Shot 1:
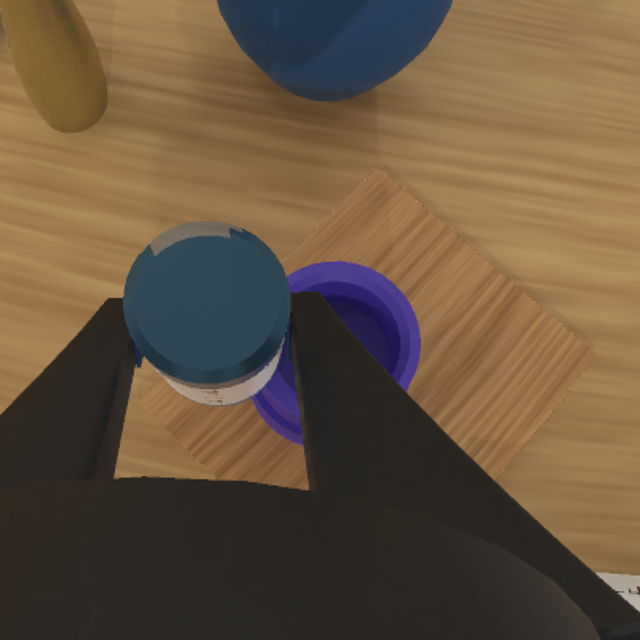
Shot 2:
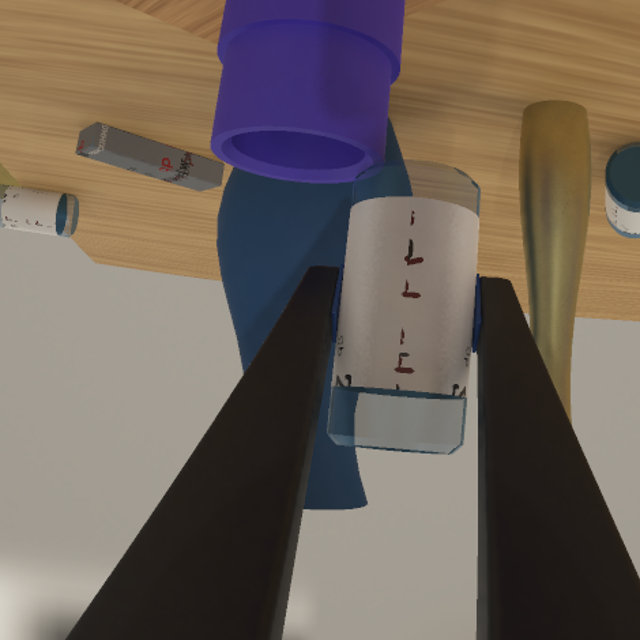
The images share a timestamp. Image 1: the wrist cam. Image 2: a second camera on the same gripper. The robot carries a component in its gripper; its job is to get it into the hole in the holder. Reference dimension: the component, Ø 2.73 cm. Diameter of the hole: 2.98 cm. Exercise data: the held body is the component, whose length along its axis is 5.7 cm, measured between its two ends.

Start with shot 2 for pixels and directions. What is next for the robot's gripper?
Tilt the component's rear end 3° to the far side, pivoting on its leading end. Move the component 27 mm left and 3 mm to the far side. Then guide it straight in.
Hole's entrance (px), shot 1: (337, 341)
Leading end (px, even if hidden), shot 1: (218, 347)
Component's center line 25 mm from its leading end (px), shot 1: (214, 330)
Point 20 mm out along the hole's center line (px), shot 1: (344, 322)
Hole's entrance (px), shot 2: (296, 157)
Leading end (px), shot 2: (417, 179)
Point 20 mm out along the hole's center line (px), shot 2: (286, 246)
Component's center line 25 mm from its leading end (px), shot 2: (408, 293)
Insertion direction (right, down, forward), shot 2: [0.08, -0.95, 0.30]
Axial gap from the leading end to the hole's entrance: 3 mm
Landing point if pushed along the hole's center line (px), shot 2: (418, 164)
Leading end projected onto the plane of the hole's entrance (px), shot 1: (219, 350)
